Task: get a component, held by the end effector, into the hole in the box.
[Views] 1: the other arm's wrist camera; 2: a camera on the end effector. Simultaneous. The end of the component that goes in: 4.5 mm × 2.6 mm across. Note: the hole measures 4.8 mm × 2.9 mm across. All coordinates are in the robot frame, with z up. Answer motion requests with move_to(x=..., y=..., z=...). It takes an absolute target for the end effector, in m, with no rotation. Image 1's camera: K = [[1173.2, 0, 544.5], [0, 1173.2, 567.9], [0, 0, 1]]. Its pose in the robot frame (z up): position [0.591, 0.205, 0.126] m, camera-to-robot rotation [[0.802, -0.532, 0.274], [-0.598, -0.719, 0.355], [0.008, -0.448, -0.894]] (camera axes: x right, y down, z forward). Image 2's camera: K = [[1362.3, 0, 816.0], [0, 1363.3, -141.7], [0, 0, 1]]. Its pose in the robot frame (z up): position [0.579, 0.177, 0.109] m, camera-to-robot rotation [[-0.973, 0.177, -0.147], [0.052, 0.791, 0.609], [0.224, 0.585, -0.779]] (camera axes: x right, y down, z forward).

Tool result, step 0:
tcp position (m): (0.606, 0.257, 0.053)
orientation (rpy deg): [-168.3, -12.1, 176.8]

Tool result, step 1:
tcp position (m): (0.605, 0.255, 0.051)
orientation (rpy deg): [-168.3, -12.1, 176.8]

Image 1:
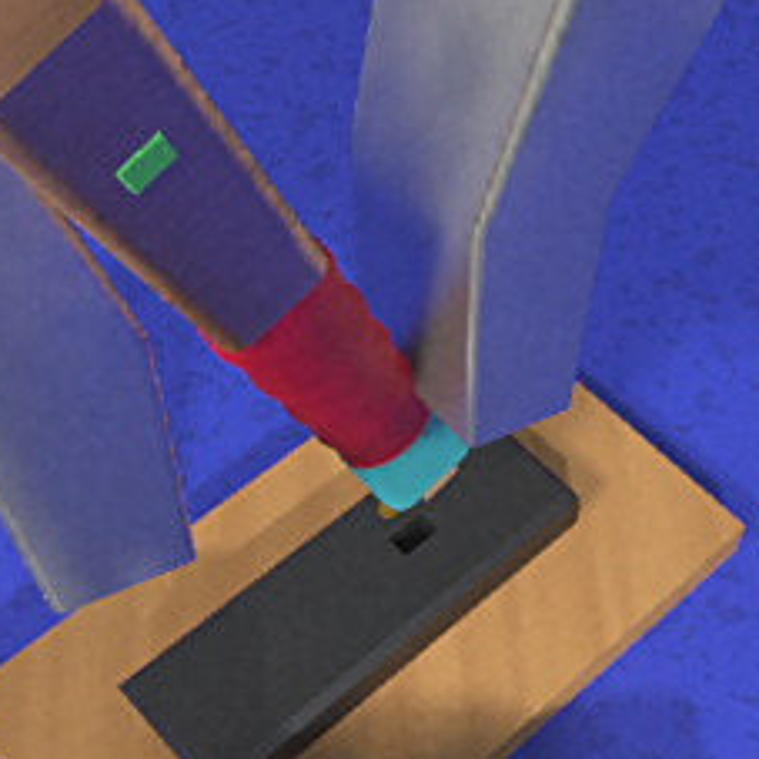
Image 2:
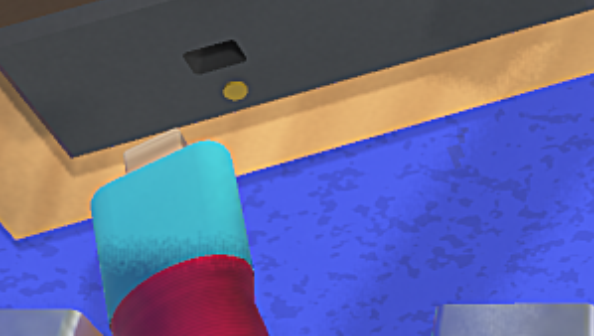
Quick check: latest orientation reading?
[-168.3, -12.1, 176.8]
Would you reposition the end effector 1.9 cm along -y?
move_to(x=0.605, y=0.236, z=0.051)
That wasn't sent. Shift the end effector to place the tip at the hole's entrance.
move_to(x=0.602, y=0.256, z=0.039)
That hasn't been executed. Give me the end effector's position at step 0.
(0.606, 0.257, 0.053)
